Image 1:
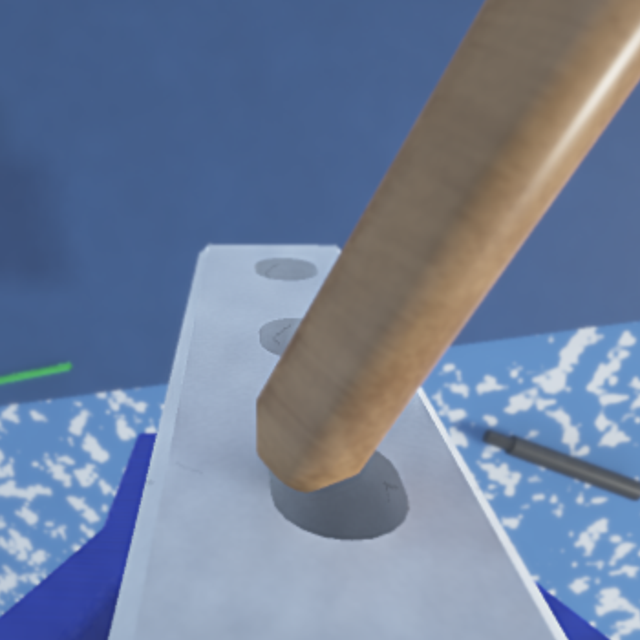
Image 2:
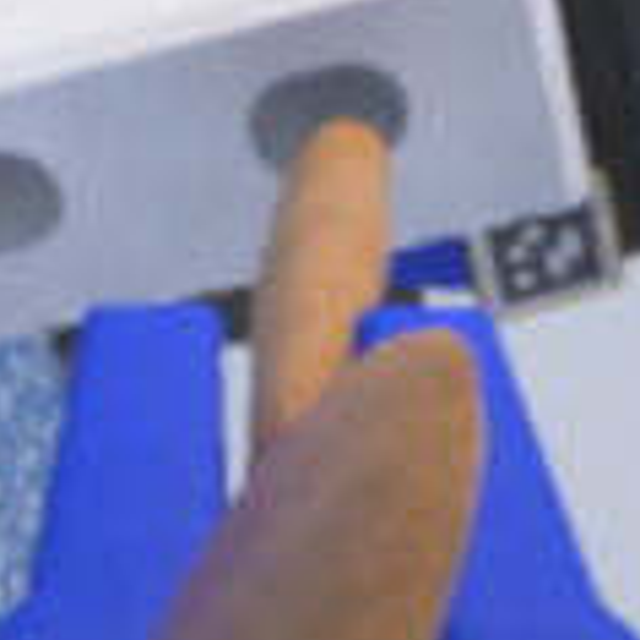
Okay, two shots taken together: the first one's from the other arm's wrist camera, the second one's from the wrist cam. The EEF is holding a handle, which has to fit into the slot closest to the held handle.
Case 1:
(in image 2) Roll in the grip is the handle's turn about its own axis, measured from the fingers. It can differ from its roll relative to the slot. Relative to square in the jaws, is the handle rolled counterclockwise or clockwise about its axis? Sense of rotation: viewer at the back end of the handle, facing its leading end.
Clockwise
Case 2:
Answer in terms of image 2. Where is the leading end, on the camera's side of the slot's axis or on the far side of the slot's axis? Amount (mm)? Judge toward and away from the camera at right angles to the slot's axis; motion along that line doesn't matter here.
Far side, 5 mm
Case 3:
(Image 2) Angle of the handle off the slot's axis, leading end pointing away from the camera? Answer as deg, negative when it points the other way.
+25
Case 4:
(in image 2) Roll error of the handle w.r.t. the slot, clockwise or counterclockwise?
Counterclockwise
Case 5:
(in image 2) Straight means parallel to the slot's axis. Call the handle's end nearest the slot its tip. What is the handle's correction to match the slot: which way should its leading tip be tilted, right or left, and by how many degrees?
Left, 3 degrees
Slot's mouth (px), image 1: [335, 482]
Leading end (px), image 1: [286, 466]
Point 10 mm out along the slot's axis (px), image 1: [346, 384]
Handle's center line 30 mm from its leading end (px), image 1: [492, 143]
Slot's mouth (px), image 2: [327, 122]
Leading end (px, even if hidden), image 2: [336, 170]
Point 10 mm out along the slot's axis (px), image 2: [336, 184]
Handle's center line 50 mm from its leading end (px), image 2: [315, 305]
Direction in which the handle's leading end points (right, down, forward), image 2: [0.16, -0.17, 0.97]
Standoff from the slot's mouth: 1 mm
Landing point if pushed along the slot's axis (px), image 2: [335, 161]
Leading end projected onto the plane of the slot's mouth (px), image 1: [285, 479]
